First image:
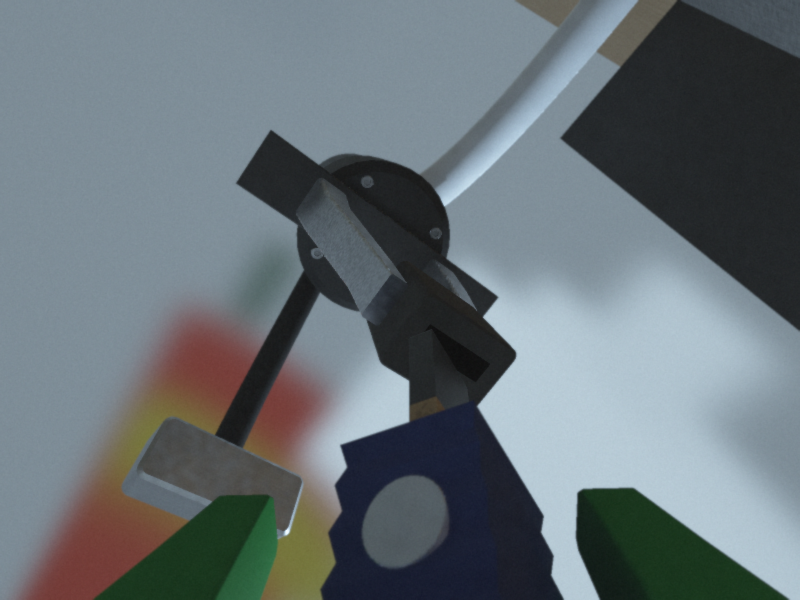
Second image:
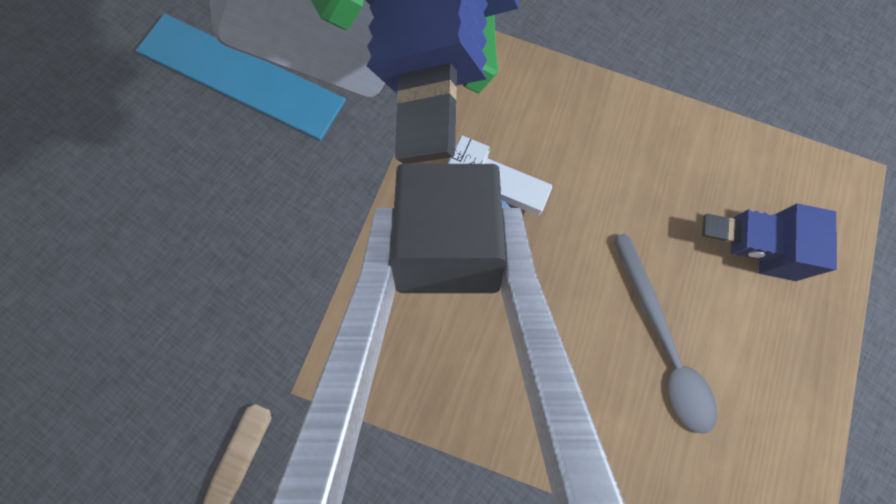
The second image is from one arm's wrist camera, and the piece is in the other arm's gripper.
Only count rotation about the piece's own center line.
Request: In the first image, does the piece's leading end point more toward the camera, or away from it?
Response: Away

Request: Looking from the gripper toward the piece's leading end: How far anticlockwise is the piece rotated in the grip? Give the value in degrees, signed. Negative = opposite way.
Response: 24
